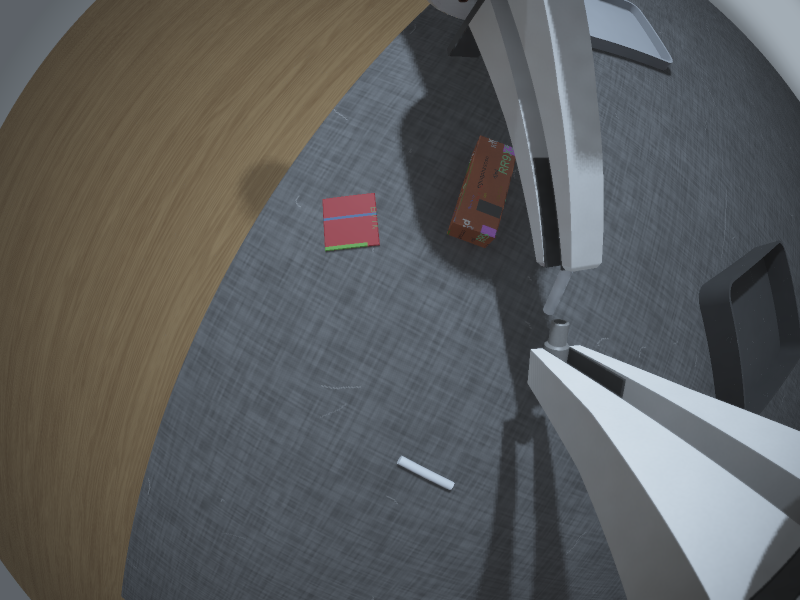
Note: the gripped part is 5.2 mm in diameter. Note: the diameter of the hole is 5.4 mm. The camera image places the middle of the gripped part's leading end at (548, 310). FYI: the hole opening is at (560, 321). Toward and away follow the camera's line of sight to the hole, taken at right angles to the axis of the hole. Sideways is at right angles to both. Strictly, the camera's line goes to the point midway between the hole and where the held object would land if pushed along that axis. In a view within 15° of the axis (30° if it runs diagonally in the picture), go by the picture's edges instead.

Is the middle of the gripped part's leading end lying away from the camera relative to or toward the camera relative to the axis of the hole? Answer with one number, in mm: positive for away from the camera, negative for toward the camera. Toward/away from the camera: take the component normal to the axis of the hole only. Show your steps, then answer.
Tip at (548, 310), hole at (560, 321)
Gap along the axis ≈ 1.3 mm
Pushed straight in, it lands at (548, 313)
Its miss has a component of 6.4 px away from the camera
Scale that way ≈ 0.72 px/mm
Offset = 6.4 / 0.72 = 8.9 mm
Final answer: +8.9

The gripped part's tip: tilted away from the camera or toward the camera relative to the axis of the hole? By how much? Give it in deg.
away, 22 degrees
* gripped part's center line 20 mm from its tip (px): (564, 274)
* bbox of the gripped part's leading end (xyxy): [543, 306, 553, 315]
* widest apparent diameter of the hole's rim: 13 px
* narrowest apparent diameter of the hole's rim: 4 px
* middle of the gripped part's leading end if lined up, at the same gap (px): (560, 318)
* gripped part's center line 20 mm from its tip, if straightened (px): (552, 265)
